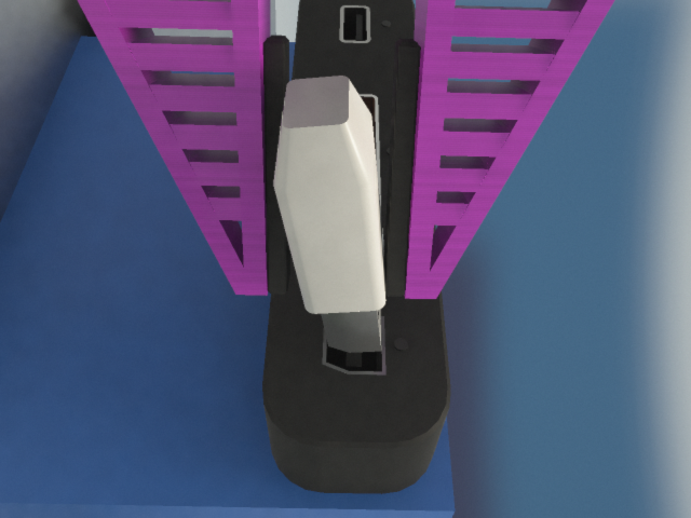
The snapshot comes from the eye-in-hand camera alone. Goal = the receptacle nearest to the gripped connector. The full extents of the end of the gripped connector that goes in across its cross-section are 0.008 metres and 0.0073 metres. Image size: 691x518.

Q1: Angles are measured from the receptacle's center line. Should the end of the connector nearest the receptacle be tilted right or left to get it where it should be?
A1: left
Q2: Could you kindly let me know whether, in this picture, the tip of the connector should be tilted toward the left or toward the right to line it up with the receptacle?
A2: The tip should be tilted toward the left.
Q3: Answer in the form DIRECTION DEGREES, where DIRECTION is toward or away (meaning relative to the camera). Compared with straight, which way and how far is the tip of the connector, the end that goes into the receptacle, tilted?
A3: toward 2.5
